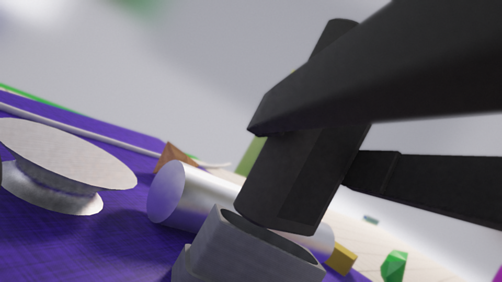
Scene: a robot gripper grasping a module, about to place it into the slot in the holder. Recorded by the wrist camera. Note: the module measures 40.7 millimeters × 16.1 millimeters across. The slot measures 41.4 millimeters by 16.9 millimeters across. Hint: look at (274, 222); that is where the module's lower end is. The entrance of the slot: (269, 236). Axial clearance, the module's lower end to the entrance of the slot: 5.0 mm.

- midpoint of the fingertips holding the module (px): (308, 143)
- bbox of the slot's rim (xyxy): [220, 208, 318, 264]
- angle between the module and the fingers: 80.1 degrees
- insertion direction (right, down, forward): [-0.50, 0.87, 0.02]
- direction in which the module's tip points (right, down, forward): [-0.46, 0.89, 0.03]
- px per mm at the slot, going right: 2.8
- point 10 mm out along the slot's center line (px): (283, 212)
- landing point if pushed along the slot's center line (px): (267, 234)
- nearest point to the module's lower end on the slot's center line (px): (276, 224)

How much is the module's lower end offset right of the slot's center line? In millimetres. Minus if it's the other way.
-1

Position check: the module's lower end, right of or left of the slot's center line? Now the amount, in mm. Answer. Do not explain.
left, 1 mm

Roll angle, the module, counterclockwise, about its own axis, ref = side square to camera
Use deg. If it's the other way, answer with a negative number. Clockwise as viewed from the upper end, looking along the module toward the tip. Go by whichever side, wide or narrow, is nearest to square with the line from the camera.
-34.7

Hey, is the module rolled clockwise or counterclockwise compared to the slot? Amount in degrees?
counterclockwise, 31.9 degrees

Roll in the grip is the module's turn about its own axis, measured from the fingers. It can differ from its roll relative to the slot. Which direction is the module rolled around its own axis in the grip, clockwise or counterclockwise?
counterclockwise
